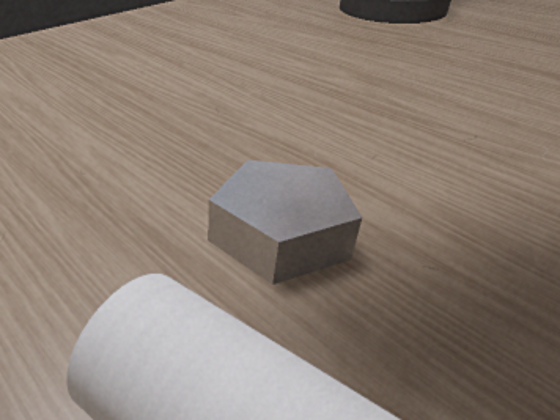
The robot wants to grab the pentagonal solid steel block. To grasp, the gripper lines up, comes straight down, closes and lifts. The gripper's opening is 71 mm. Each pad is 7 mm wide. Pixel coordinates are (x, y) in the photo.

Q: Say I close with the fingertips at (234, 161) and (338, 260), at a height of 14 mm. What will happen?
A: It's held firmly, and lifts cleanly.
